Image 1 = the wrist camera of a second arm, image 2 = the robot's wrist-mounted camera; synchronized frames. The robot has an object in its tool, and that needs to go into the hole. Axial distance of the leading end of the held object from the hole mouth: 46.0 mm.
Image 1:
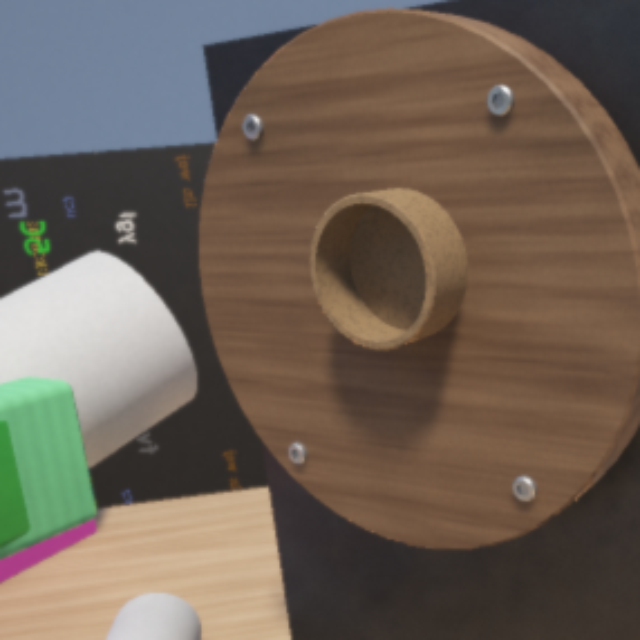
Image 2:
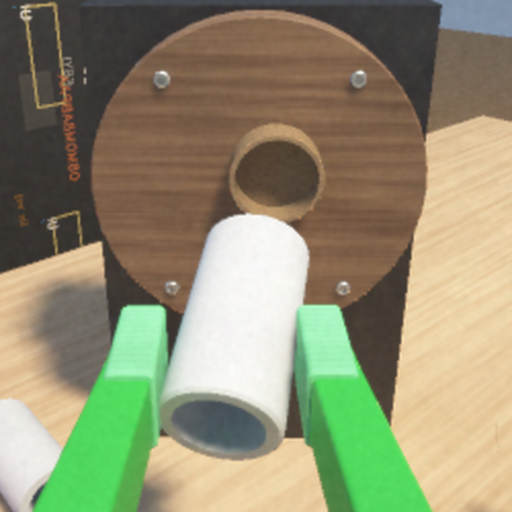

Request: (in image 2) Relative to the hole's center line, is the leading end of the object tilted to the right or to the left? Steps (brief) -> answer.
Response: Leading end at (256, 253)
30 mm back along its center line: (234, 354)
If it were straight, that would be at (259, 322)
The difference has a component of 28.4 px to the left
At about 4.91 px/mm, that's 28.4 / 4.91 = 5.8 mm
Its back end leans asin(5.8 / 30) = 11° that way, so its leading end points to the right
=> Right
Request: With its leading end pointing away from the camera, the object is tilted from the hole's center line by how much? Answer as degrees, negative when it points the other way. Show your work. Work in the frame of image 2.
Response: Leading end at (256, 253)
30 mm back along its center line: (234, 354)
If it were straight, that would be at (259, 322)
The difference has a component of 35.7 px further from the camera
At about 4.13 px/mm, that's 35.7 / 4.13 = 8.6 mm
Its back end leans asin(8.6 / 30) = 17° that way, so its leading end points nearer to the camera
=> -17
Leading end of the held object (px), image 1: (138, 330)
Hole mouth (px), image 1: (368, 273)
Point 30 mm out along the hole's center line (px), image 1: (250, 304)
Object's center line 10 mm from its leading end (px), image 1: (79, 365)
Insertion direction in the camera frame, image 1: [0.53, -0.27, 0.81]
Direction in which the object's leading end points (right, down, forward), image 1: [0.61, -0.53, 0.58]
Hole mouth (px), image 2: (276, 181)
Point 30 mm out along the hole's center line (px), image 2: (281, 222)
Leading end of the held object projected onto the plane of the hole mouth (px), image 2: (254, 184)
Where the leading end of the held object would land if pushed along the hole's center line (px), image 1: (340, 278)
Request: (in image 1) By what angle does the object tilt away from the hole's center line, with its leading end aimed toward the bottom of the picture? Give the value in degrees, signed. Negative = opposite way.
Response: -15
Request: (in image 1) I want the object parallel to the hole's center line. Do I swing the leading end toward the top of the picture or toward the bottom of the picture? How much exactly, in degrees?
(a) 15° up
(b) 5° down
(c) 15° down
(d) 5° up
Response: c
